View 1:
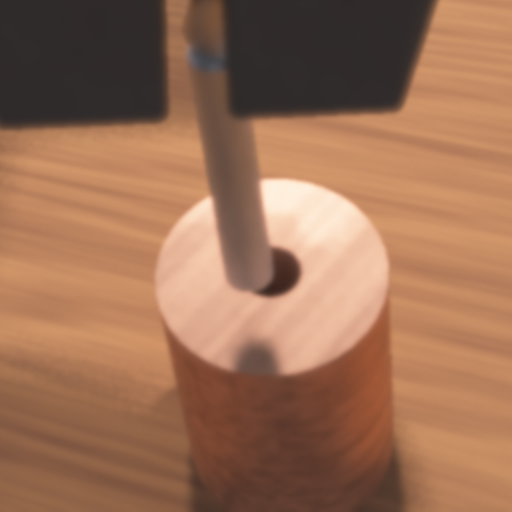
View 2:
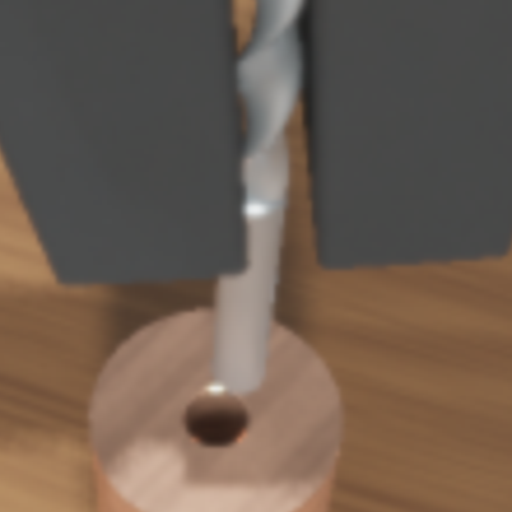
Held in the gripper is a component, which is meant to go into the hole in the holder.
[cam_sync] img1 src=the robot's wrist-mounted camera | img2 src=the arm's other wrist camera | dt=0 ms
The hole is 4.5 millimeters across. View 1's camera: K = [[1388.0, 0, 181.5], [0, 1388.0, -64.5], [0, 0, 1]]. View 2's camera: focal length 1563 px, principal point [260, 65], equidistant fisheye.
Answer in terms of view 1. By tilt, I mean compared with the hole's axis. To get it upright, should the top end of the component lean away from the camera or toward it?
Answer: toward
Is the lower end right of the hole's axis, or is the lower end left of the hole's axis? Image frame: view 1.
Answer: left
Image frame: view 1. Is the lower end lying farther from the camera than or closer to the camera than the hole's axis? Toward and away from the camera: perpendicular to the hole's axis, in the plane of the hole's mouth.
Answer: closer
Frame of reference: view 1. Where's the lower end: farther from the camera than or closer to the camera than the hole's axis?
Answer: closer
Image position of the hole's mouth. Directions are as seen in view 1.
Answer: [270, 271]
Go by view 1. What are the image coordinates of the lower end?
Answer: [249, 274]
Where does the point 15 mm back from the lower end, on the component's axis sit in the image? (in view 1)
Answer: [227, 136]
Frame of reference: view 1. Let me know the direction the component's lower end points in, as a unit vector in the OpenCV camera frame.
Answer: [0.13, 0.77, 0.62]
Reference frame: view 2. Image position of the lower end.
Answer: [238, 373]
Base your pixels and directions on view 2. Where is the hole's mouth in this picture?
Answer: [216, 417]
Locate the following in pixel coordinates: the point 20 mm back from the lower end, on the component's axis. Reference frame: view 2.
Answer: [252, 215]
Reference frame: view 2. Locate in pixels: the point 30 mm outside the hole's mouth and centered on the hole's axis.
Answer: [227, 161]
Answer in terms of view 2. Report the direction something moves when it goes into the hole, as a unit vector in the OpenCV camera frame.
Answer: [-0.04, 0.64, 0.76]
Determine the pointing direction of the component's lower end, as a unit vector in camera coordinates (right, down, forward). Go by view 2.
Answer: [-0.05, 0.62, 0.78]
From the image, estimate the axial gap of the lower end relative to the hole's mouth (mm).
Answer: 2.6
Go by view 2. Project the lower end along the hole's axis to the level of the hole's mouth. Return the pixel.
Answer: [237, 391]
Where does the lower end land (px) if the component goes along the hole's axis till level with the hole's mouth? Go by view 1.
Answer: [252, 295]
